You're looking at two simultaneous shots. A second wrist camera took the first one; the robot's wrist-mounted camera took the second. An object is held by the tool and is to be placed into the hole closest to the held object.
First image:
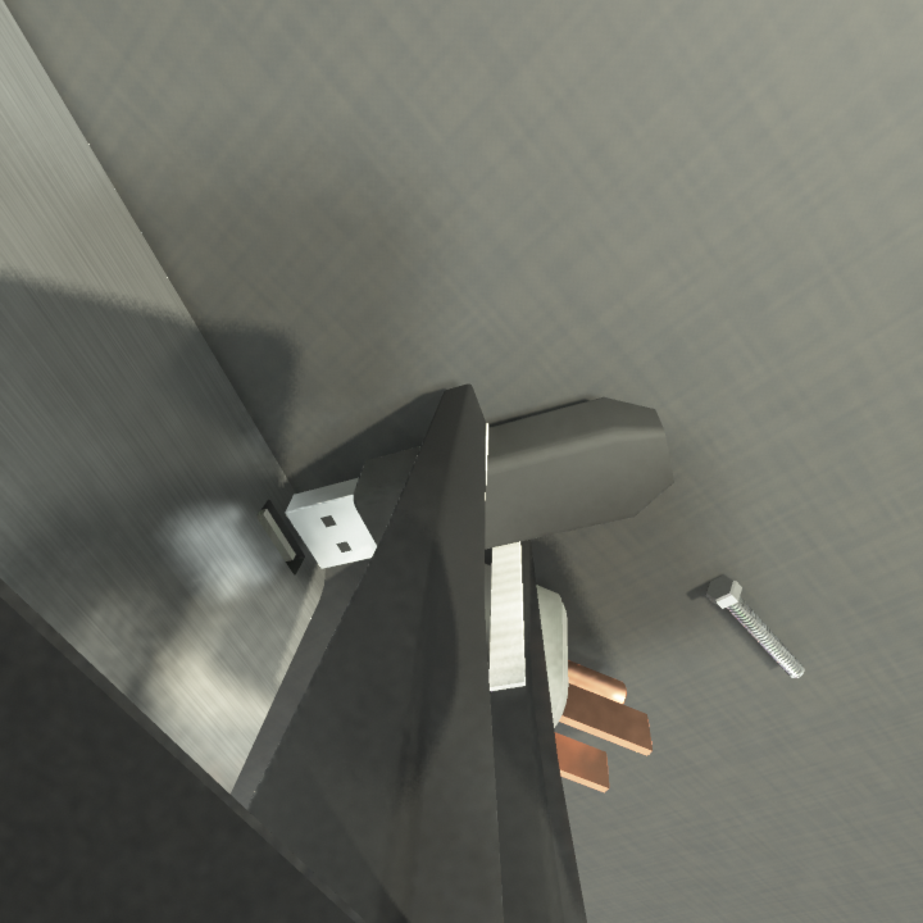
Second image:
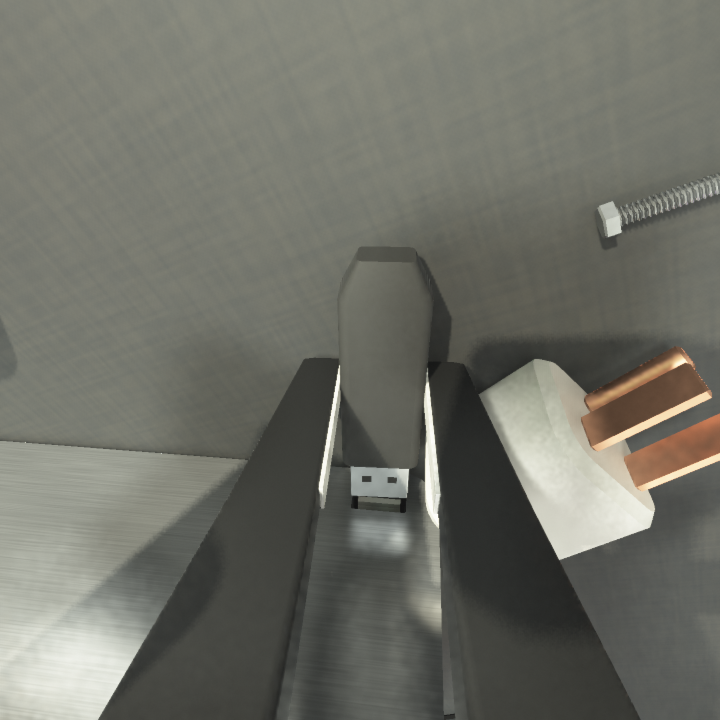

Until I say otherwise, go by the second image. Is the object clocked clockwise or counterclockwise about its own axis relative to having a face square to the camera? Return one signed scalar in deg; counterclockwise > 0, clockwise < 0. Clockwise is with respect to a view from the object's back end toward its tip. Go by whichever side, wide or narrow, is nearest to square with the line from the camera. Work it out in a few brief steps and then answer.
Across its tip, its midline runs from (351, 487) to (406, 490)
Square to the camera, that would run from (351, 487) to (406, 490)
So it's rolled about 0°
Answer: 0
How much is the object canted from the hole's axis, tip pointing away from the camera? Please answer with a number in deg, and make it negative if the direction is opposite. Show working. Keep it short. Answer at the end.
Tip at (379, 489)
50 mm back along its center line: (385, 277)
If it were straight, that would be at (380, 286)
The difference has a component of 9.0 px away from the camera
At about 3.08 px/mm, that's 9.0 / 3.08 = 2.9 mm
Its back end leans asin(2.9 / 50) = 3° that way, so its tip points toward the camera
Answer: -3
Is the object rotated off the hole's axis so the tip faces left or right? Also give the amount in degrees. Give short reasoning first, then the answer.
Tip at (379, 489)
50 mm back along its center line: (385, 277)
If it were straight, that would be at (380, 286)
The difference has a component of 5.9 px right
At about 6.45 px/mm, that's 5.9 / 6.45 = 0.9 mm
Its back end leans asin(0.9 / 50) = 1° that way, so its tip points left
Answer: 1 degree left
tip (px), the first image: (307, 532)
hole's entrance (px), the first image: (282, 537)
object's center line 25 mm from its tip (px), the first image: (459, 495)
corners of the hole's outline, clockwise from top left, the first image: (269, 498), (305, 556), (294, 576), (256, 516)
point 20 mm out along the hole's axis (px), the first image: (396, 512)
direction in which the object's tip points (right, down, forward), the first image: [-0.94, 0.24, 0.23]
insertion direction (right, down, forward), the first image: [-0.93, 0.22, 0.29]
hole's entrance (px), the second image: (378, 501)
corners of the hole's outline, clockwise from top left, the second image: (353, 490), (406, 495), (405, 513), (350, 508)
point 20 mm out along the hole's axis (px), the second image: (379, 440)
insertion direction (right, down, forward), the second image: [0.02, 0.79, 0.61]
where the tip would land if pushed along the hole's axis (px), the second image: (379, 501)
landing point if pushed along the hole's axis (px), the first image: (282, 537)
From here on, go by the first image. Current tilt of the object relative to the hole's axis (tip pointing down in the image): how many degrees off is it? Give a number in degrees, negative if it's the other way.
1
